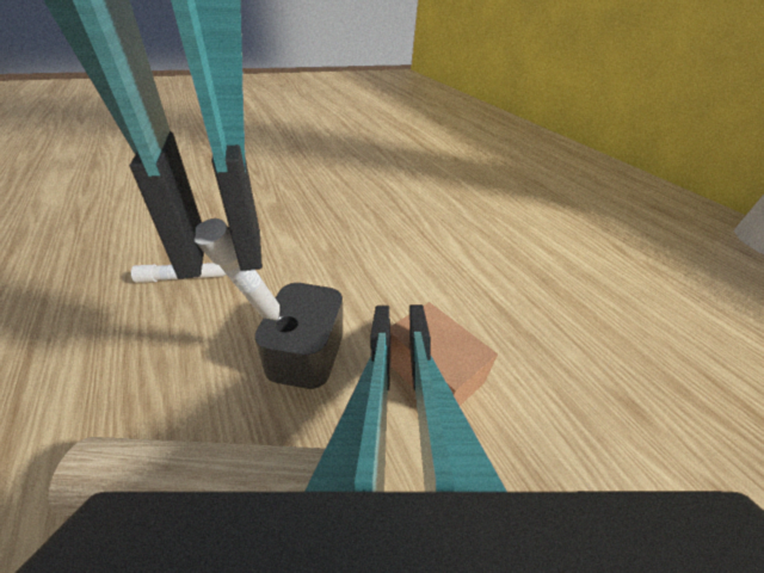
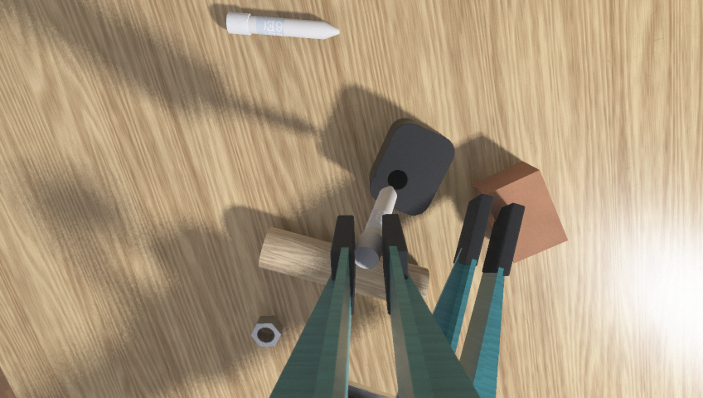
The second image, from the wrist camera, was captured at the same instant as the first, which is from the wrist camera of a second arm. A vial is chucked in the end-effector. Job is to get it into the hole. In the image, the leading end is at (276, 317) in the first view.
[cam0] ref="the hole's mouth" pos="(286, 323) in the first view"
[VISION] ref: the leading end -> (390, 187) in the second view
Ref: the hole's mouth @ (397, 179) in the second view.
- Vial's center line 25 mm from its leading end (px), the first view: (256, 292)
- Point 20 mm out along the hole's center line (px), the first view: (281, 296)
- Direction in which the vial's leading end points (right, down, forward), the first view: [0.10, 0.53, 0.84]
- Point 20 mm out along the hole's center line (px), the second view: (400, 188)
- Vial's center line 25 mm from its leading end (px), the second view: (382, 210)
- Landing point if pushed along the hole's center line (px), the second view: (389, 184)
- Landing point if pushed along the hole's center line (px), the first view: (278, 328)

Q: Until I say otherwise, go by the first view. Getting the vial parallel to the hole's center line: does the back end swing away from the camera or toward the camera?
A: Away

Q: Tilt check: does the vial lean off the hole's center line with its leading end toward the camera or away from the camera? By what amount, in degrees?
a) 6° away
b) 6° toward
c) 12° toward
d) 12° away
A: d

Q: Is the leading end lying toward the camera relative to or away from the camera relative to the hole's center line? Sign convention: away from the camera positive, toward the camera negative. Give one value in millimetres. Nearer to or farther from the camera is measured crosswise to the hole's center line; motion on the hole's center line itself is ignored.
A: -2.2

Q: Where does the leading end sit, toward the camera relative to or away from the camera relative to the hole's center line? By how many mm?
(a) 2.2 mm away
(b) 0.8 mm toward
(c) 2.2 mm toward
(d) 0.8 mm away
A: c

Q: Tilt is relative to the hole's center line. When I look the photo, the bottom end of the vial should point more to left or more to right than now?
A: left

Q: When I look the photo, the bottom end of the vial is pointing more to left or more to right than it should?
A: right

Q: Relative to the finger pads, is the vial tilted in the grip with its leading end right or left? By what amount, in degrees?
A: Right, 13°

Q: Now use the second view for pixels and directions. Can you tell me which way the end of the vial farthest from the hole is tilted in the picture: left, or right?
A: Left

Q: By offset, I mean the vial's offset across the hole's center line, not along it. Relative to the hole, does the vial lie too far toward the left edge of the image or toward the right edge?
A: It lies too far toward the left edge.

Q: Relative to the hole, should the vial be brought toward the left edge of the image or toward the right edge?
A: It should be brought toward the right edge.
